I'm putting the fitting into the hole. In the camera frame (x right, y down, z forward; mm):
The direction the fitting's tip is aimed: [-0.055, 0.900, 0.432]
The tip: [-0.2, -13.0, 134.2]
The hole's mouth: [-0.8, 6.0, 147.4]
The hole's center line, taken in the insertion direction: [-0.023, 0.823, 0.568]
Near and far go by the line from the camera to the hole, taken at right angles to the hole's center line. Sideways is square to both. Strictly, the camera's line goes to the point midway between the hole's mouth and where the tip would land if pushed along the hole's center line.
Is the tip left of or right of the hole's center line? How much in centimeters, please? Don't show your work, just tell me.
0.01 cm right
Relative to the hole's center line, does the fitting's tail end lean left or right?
Right
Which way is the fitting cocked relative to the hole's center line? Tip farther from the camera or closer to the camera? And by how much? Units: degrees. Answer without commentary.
9° closer
